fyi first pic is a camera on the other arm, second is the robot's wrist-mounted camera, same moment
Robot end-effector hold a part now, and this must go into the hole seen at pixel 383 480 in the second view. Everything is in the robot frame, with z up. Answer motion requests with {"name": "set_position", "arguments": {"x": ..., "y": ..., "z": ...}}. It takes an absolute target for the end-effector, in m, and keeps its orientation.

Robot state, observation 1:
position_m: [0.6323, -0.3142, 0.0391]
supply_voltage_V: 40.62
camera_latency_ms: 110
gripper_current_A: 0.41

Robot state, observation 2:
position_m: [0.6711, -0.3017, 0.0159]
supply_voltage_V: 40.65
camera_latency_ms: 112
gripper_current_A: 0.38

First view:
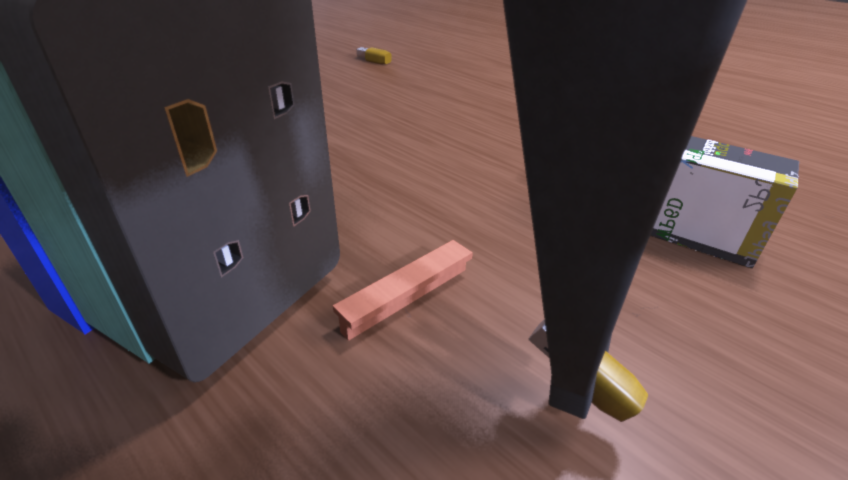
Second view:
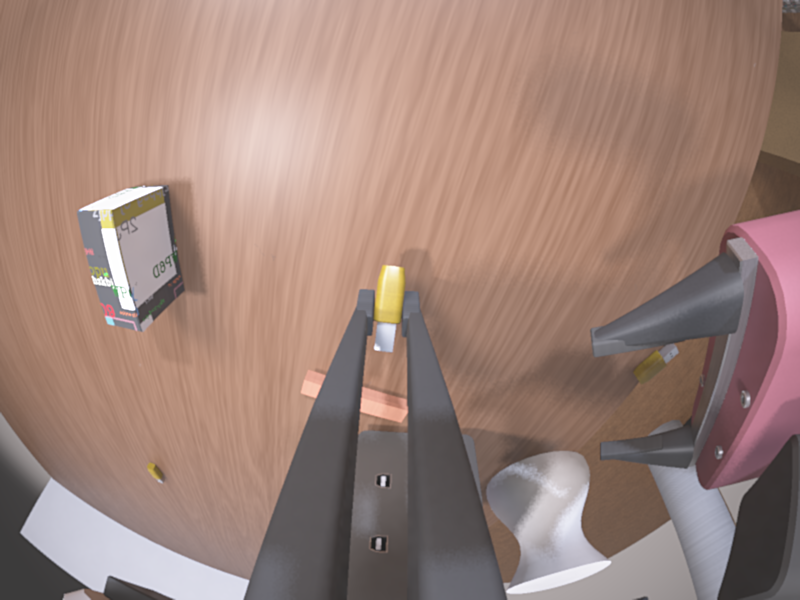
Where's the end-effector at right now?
[0.6711, -0.3017, 0.0159]

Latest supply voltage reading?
40.65 V

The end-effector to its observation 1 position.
{"name": "set_position", "arguments": {"x": 0.6323, "y": -0.3142, "z": 0.0391}}
